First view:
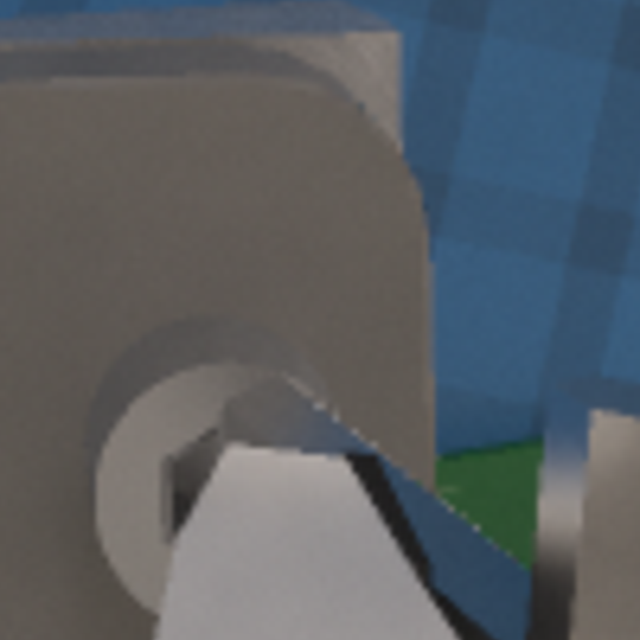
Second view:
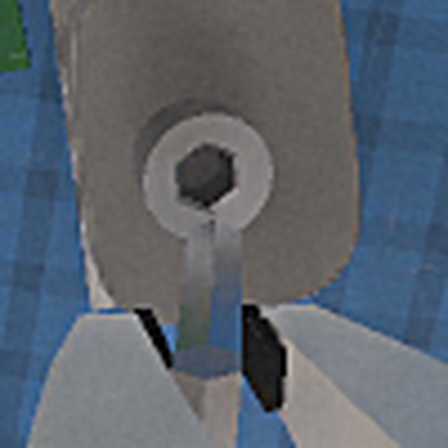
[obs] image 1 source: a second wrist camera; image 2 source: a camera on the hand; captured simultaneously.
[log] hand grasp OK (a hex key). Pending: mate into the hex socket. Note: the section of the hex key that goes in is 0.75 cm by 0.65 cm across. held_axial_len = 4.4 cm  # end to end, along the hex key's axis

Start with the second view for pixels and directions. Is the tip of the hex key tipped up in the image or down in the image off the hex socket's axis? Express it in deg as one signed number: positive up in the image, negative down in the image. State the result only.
3

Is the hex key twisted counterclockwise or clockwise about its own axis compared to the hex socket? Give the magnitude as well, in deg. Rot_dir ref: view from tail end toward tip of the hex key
8 deg clockwise

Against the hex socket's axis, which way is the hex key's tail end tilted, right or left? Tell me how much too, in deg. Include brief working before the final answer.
Tip at [213, 244]
30 mm back along its center line: [207, 350]
If it were straight, that would be at [277, 337]
The difference has a component of 66.6 px left
At about 9.6 px/mm, that's 66.6 / 9.6 = 6.9 mm
Its tail end leans asin(6.9 / 30) = 13° that way, so its tip points right
=> 13 deg left

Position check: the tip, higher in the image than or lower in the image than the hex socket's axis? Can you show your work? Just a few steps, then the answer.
Tip at [213, 244], hex socket at [208, 178]
Gap along the axis ≈ 7.2 mm
Pushed straight in, it lands at [202, 227]
Its miss has a component of 48.6 px down in the image
Scale that way ≈ 7.37 px/mm
Offset = 48.6 / 7.37 = 6.6 mm
=> Lower

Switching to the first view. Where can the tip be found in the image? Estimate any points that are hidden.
[267, 434]

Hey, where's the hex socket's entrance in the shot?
[230, 499]

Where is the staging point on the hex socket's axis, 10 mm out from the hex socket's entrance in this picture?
[251, 563]

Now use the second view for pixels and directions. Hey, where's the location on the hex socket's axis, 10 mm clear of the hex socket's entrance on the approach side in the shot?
[226, 200]

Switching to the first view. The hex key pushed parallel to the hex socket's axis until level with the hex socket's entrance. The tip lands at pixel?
[252, 395]

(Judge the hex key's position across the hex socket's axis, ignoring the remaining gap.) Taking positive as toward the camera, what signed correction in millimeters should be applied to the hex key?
-5.6 mm

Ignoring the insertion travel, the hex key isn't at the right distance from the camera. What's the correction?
Move it farther from the camera.
